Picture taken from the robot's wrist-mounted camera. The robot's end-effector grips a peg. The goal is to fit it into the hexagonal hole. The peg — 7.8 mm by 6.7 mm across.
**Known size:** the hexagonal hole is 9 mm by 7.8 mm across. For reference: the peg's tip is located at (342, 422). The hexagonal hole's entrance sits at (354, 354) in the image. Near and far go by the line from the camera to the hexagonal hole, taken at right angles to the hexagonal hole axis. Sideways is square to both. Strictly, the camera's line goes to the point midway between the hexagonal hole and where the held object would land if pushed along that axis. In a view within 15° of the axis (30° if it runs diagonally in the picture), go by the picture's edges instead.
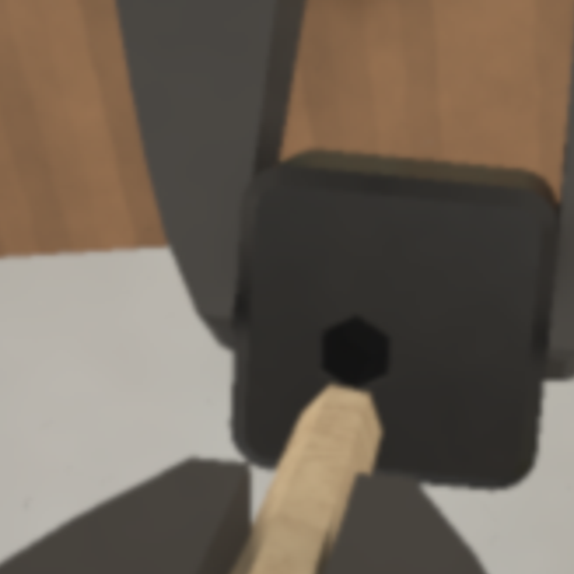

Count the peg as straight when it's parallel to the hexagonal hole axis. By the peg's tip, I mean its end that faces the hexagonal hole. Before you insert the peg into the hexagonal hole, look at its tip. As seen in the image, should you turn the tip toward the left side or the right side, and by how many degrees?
The right side, 2 degrees

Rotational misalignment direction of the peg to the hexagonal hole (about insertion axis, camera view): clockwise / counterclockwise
counterclockwise

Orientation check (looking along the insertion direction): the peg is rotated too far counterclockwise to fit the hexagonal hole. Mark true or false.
True

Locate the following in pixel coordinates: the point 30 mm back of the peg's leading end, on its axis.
(303, 531)

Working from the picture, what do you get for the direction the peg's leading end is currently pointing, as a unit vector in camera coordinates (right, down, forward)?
[-0.05, -0.22, 0.97]

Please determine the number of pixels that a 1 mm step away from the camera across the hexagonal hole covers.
8.2

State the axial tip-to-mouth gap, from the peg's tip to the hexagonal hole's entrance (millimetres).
29 mm

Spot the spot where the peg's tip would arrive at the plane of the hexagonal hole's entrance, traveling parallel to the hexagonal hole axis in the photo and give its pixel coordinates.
(377, 355)
